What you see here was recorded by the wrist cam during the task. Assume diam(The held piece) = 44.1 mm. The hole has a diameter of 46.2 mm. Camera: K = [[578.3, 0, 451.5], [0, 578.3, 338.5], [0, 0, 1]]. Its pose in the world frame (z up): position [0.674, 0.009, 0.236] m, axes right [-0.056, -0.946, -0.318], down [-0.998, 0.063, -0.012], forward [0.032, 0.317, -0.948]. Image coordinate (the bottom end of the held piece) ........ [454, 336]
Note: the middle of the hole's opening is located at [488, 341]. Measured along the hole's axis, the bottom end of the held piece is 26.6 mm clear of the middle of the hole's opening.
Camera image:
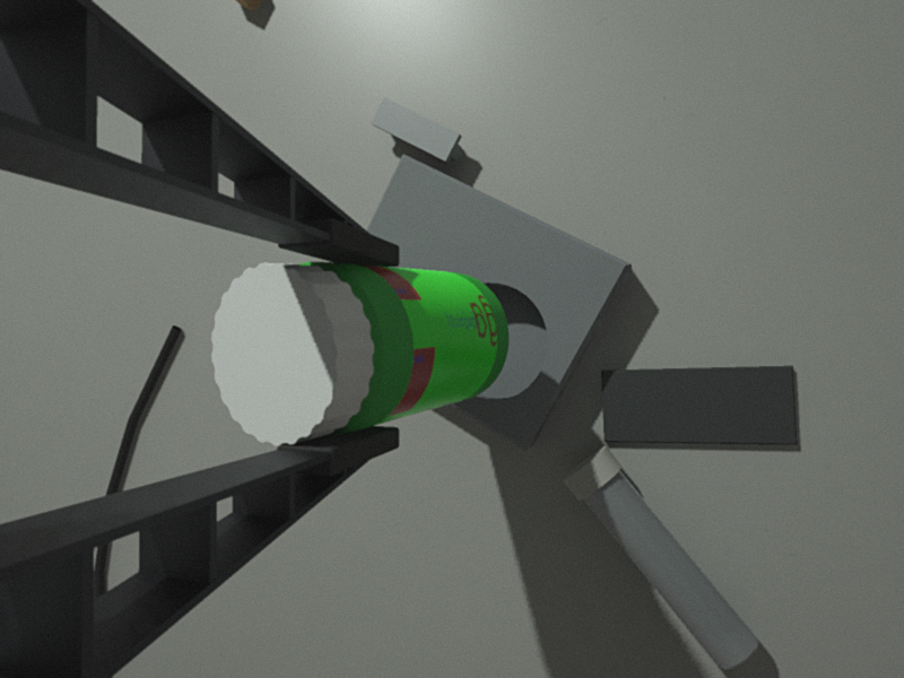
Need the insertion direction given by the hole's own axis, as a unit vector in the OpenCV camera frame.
[0.32, 0.01, 0.95]

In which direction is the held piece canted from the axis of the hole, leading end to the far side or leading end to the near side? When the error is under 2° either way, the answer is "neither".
Near side

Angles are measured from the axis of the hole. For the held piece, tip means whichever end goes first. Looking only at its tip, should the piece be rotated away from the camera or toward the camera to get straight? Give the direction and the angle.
Away from the camera, 13°

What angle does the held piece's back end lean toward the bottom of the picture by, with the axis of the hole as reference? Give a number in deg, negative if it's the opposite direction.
+4

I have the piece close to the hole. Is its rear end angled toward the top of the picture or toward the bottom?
Bottom

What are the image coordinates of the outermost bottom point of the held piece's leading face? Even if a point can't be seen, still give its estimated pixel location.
[454, 393]

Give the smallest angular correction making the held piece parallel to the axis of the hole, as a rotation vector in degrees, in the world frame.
[13, 3, 0]

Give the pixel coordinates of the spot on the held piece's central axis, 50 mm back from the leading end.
[359, 345]

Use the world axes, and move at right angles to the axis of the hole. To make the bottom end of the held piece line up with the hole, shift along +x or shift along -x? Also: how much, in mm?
-x, 2.0 mm

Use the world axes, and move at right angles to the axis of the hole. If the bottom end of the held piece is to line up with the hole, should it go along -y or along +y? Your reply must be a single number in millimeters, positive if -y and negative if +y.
+5.0

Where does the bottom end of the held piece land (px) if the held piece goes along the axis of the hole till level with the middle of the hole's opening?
[475, 337]

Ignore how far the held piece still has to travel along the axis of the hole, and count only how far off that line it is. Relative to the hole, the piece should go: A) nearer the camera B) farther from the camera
A

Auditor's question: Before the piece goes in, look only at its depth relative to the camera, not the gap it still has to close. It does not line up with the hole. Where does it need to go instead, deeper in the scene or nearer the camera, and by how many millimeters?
Nearer the camera, 5.1 mm

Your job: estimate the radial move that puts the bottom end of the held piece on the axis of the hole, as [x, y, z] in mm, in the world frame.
[-2.0, -5.0, 0.0]

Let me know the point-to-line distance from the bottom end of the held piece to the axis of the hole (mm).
5.3 mm
